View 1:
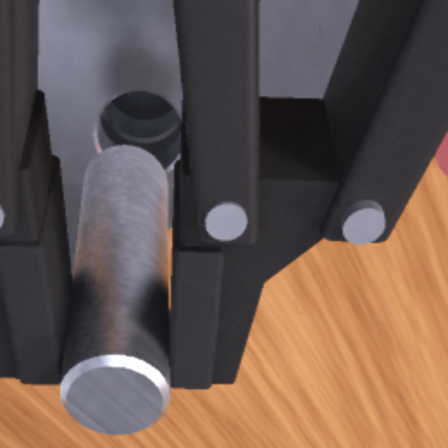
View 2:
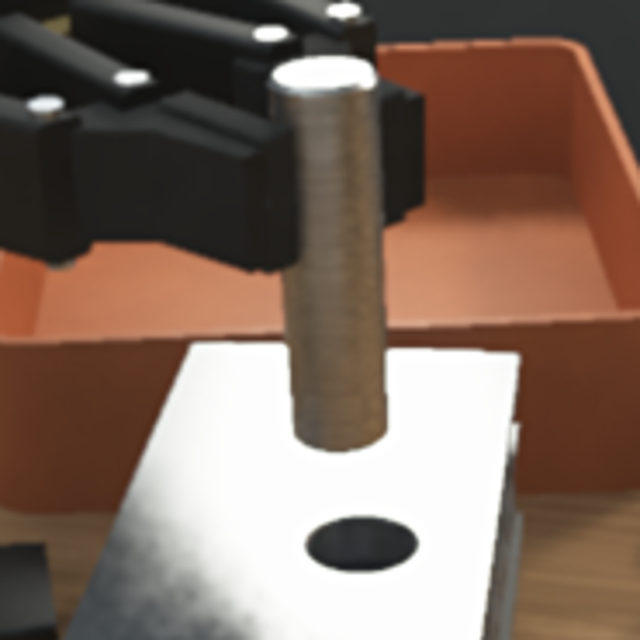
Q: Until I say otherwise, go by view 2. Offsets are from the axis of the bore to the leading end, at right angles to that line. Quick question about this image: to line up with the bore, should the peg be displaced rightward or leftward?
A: It should be displaced rightward.

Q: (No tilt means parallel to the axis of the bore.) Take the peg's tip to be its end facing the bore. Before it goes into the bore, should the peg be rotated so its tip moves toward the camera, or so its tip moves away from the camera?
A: It should be rotated so its tip moves away from the camera.

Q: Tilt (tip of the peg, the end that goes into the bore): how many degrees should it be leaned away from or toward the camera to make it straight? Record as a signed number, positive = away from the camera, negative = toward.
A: 3°
